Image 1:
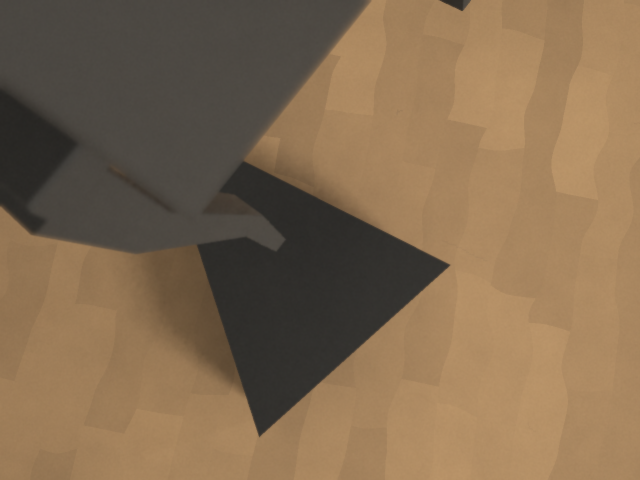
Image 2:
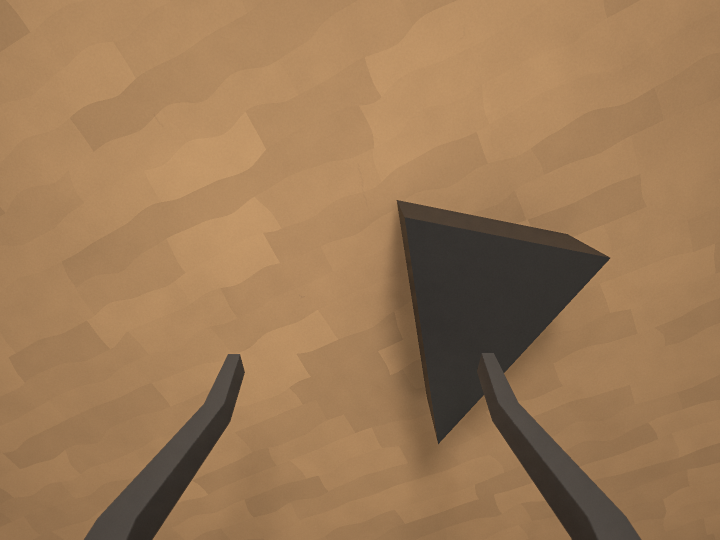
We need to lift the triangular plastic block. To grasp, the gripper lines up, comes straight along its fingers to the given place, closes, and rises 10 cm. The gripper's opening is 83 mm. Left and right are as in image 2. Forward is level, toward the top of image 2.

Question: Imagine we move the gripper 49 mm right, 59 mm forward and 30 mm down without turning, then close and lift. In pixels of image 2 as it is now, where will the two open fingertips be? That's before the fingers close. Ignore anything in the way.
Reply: (380, 179) and (606, 178)

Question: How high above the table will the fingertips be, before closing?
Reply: 22 mm

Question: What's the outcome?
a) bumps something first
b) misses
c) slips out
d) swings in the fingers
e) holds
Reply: b
